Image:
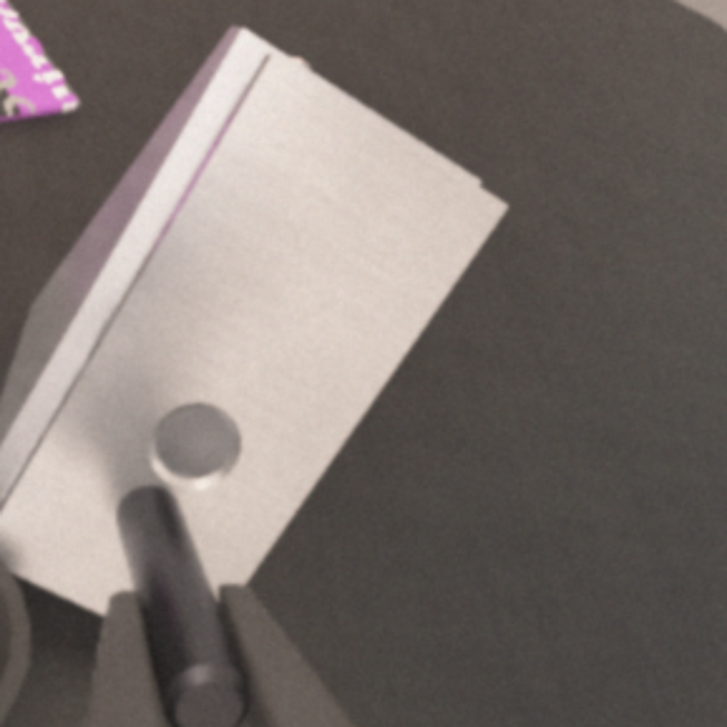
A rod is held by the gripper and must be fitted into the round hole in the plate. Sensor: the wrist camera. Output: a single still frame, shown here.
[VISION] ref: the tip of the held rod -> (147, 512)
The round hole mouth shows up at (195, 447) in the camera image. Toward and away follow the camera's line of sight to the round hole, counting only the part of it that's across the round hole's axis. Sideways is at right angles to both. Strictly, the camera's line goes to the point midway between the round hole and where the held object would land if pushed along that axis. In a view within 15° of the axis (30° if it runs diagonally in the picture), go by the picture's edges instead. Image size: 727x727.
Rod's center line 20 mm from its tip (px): (170, 585)
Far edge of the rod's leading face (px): (155, 532)
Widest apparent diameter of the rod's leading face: 49 px
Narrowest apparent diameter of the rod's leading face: 44 px
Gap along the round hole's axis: 1.2 mm
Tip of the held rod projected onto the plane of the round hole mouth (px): (146, 508)
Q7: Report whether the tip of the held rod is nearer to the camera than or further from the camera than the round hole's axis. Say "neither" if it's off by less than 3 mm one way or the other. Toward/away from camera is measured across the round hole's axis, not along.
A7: Further
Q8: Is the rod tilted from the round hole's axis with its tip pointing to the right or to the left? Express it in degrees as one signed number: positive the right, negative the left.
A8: 0
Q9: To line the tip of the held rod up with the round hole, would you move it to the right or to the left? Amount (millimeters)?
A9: Right, 8.7 mm
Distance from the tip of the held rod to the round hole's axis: 10.5 mm
